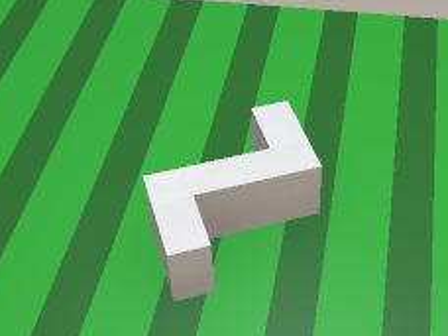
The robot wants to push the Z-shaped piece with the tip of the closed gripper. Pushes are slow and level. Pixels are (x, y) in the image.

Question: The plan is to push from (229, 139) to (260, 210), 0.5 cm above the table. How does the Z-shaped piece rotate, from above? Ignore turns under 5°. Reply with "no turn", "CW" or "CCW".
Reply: CW
